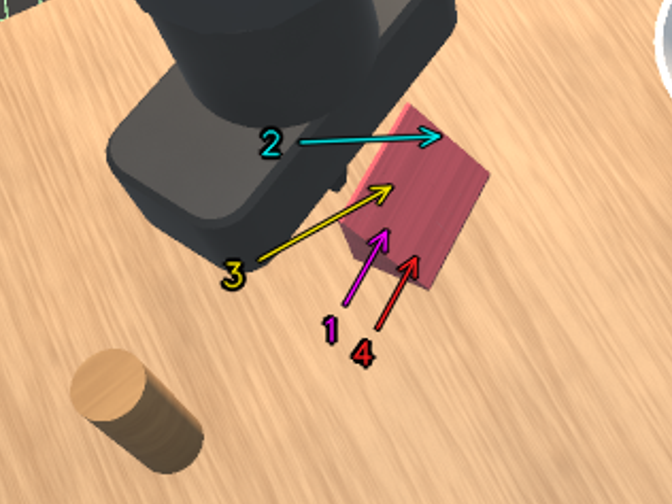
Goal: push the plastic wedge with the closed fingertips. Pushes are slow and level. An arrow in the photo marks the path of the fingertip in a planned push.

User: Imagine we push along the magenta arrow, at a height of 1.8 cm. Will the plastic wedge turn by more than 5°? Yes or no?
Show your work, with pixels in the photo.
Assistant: The push goes from (345, 304) to (385, 232).
In the photo, it goes mostly up.
The center of mass is at (408, 198). Projected to the push's height, it's at (407, 194).
The push's line passes through the center of mass.
Pushing up, through the center of mass, slides it with almost no turn.
Answer: No
